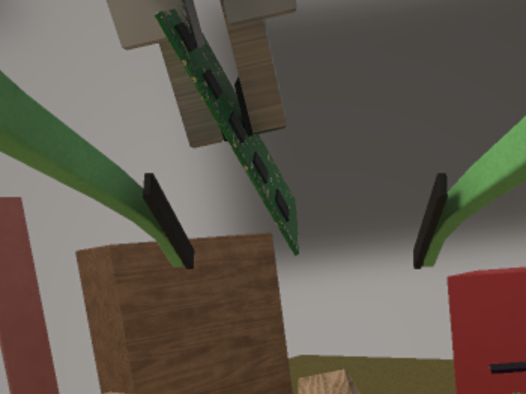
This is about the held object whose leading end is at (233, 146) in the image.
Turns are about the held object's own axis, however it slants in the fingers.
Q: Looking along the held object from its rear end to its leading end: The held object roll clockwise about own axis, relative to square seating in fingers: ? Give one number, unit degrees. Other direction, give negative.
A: +16.2
